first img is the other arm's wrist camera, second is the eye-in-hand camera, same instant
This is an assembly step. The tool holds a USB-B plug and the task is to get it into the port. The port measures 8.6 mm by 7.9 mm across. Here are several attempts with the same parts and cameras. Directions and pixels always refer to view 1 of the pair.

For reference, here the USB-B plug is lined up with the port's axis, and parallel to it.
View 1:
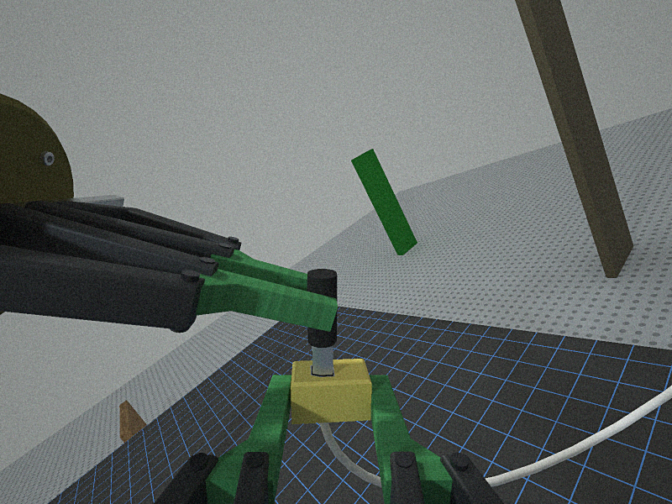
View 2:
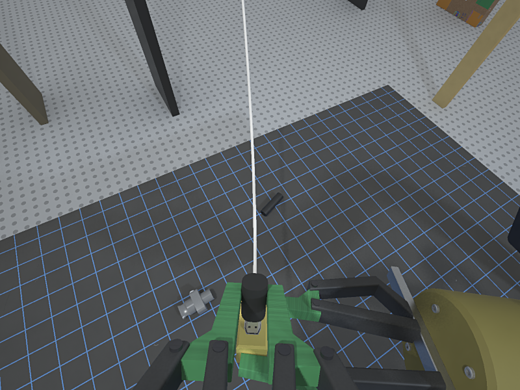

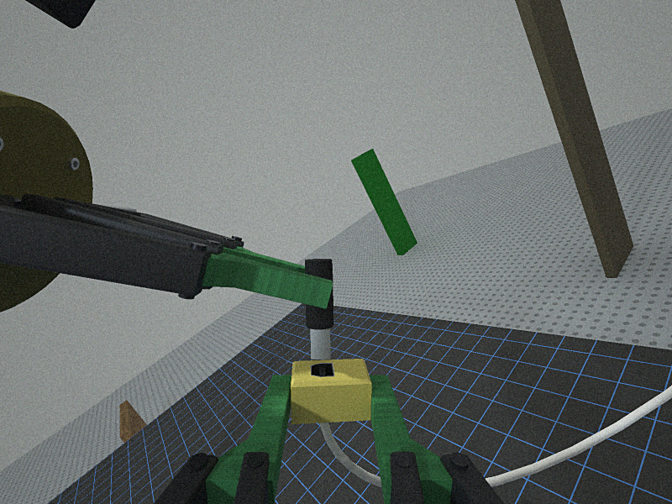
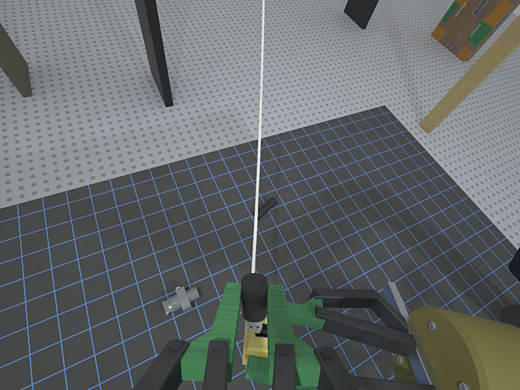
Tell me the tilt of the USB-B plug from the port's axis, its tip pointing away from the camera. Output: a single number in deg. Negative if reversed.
-10.0
